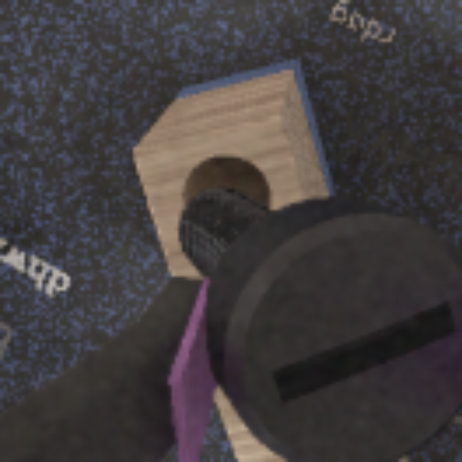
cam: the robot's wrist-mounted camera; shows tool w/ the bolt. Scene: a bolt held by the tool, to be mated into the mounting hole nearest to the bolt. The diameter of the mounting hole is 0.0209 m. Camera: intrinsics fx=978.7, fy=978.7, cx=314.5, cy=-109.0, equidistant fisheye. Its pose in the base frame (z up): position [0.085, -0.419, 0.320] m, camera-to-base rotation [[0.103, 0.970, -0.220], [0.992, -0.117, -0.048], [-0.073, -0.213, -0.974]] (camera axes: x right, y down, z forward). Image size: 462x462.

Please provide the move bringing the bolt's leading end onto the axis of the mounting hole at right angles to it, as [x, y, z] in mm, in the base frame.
[-3.2, 0.6, 0.6]

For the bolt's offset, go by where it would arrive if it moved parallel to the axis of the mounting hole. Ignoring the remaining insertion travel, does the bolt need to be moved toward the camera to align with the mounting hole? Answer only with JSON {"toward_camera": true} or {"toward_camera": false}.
{"toward_camera": true}

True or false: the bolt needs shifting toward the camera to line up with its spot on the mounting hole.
True

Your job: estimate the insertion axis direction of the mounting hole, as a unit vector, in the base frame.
[-0.20, -0.03, -0.98]
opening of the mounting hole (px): [227, 198]

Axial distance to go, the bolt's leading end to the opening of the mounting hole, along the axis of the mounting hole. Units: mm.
Can't tell exactly at this size: about 6 to 30 mm. A closer look would settle it.

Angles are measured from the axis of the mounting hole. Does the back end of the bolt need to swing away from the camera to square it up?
Yes
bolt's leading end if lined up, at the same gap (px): [220, 214]
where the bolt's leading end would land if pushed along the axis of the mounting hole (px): [226, 211]

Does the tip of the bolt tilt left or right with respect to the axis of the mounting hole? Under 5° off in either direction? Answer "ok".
left

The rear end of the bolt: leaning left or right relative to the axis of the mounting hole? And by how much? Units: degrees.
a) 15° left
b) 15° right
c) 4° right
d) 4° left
b

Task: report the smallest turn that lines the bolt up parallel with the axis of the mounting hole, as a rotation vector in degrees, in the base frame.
[19, 5, -4]

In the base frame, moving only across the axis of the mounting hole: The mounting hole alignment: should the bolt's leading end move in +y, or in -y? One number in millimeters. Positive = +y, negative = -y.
0.6
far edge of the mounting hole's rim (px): [213, 236]
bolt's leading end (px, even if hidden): [220, 229]

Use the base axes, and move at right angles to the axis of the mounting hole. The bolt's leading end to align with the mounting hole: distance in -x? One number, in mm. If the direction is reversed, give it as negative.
3.2
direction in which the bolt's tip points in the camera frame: [-0.30, 0.15, 0.94]
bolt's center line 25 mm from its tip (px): [247, 252]
